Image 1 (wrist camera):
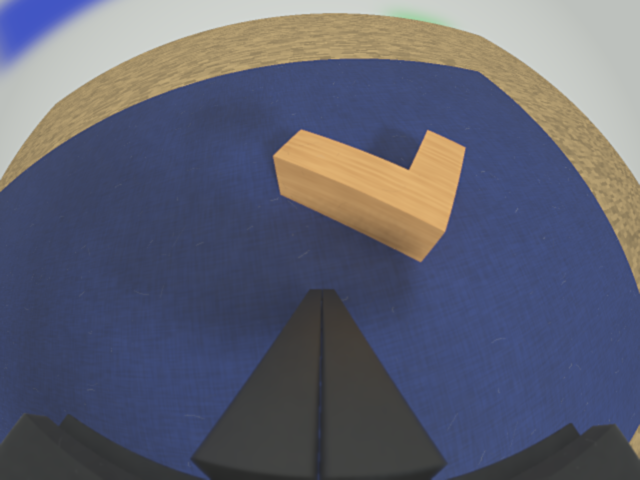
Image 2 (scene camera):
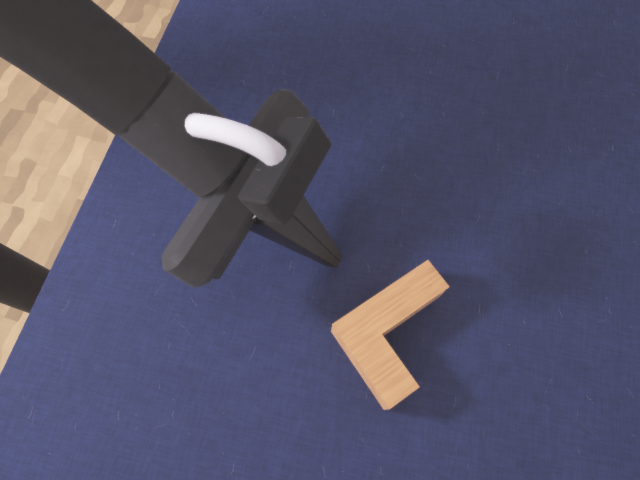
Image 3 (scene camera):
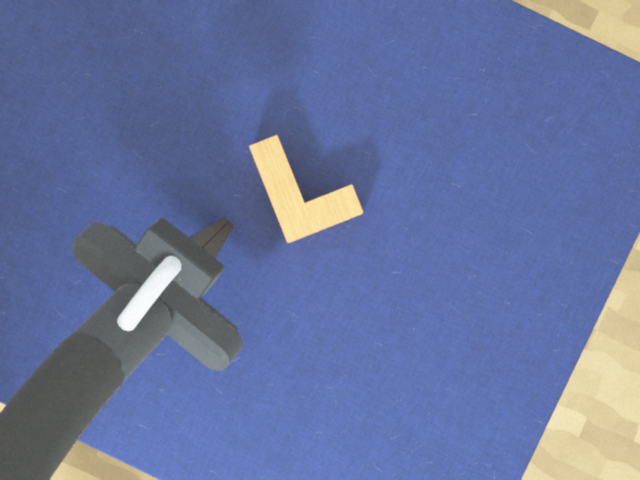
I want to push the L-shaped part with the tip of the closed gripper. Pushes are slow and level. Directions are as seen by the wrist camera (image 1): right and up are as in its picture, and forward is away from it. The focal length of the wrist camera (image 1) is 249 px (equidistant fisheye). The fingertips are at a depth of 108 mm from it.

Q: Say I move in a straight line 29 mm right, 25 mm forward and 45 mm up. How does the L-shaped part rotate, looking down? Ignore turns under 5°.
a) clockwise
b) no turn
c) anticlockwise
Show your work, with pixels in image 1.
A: The push goes from (321, 301) to (375, 207).
In image 1, it goes mostly up.
The center of mass is at (386, 186). Projected to the push's height, it's at (383, 198).
The push's line passes through the center of mass.
Pushing up, through the center of mass, slides it with almost no turn.
Answer: b
